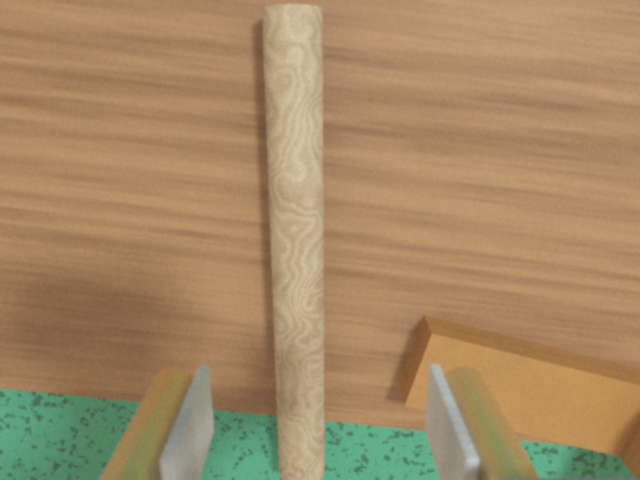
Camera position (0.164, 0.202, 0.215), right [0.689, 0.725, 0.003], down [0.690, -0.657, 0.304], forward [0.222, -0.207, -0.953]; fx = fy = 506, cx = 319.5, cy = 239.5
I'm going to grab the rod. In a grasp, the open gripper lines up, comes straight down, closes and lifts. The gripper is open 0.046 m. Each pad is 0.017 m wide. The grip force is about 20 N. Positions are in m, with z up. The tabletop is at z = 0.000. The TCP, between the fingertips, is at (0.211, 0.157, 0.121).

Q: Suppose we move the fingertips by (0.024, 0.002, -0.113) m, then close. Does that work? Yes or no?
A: No
